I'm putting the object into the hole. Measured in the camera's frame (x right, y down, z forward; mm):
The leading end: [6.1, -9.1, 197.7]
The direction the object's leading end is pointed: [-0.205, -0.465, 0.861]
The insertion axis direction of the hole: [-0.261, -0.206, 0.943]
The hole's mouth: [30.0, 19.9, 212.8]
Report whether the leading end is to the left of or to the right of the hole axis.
left

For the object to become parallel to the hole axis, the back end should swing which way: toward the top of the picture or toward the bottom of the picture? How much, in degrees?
up, 15.7 degrees

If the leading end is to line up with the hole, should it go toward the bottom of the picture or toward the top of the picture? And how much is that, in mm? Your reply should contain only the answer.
down, 31.5 mm

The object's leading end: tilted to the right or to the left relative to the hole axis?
right
